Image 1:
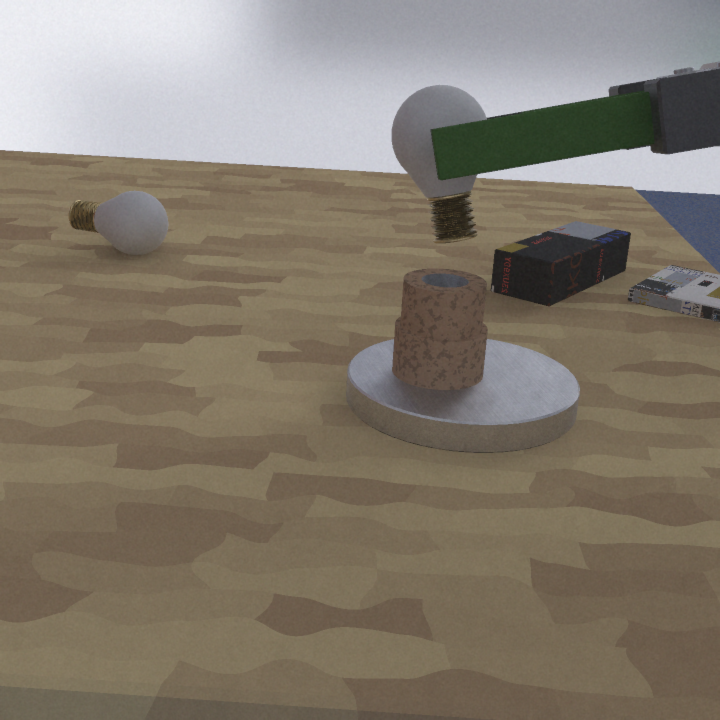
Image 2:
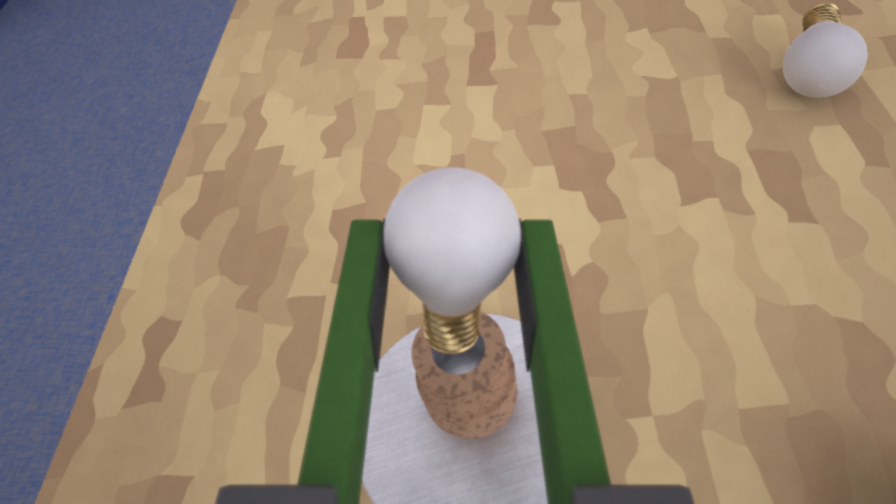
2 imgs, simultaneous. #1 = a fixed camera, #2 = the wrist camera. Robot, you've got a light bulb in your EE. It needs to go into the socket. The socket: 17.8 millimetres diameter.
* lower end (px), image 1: (455, 239)
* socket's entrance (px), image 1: (445, 280)
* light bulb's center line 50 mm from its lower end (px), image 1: (434, 101)
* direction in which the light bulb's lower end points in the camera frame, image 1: [0.17, 0.96, 0.22]
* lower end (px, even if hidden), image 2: (451, 333)
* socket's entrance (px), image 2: (458, 348)
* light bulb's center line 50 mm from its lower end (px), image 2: (452, 198)
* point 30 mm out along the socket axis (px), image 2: (444, 301)
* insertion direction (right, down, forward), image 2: [0.14, 0.58, 0.80]
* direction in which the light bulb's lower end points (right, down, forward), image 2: [0.00, 0.75, 0.66]
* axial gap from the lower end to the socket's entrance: 16 mm
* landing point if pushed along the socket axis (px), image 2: (458, 356)
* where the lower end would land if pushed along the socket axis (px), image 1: (452, 280)
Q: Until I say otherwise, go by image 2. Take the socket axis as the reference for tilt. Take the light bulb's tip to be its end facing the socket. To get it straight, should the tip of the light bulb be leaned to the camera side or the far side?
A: Lean it 10.7° to the far side.
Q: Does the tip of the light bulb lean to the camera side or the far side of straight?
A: It leans to the camera side, by 10.7°.
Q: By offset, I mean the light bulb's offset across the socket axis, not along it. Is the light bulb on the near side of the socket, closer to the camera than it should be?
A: Yes
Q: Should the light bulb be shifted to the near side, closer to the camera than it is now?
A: No
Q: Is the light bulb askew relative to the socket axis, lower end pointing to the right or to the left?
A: left
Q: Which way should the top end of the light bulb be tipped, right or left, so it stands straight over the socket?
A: It should be tipped left.
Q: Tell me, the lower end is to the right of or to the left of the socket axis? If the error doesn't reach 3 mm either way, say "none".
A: none
